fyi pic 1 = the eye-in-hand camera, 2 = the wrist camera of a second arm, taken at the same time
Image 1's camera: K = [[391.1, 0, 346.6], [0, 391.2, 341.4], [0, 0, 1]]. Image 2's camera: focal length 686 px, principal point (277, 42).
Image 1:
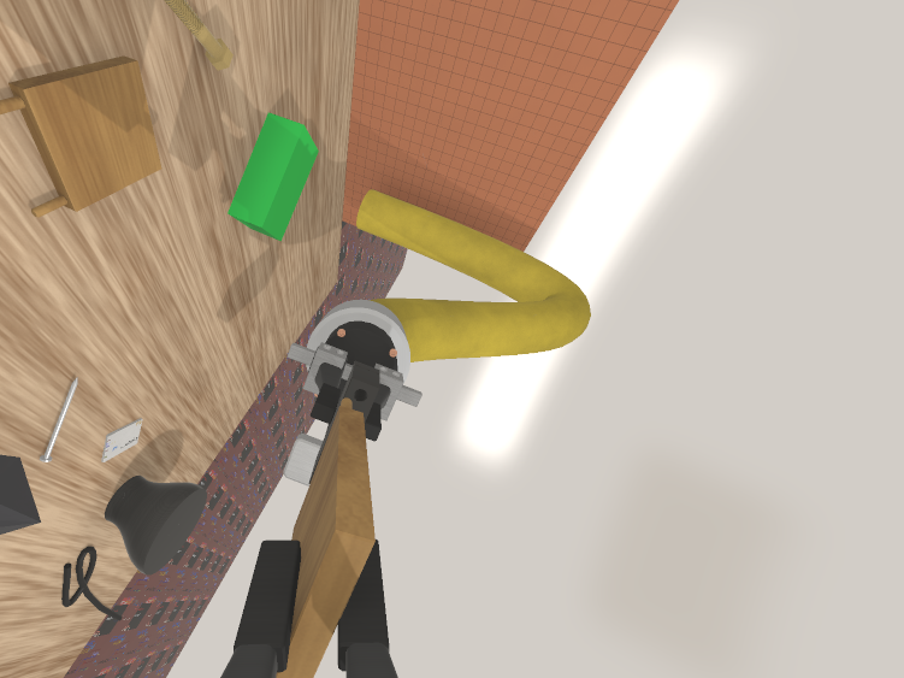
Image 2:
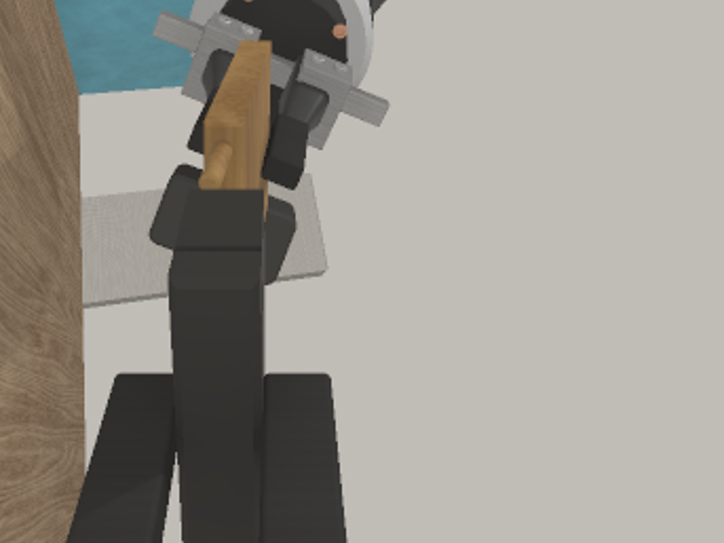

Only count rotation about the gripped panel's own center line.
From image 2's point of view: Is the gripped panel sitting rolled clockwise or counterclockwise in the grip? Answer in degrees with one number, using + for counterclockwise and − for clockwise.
+20

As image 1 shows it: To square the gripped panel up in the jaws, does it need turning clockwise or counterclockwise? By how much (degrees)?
20° counterclockwise

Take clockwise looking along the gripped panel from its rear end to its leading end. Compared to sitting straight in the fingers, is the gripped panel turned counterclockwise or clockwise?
clockwise
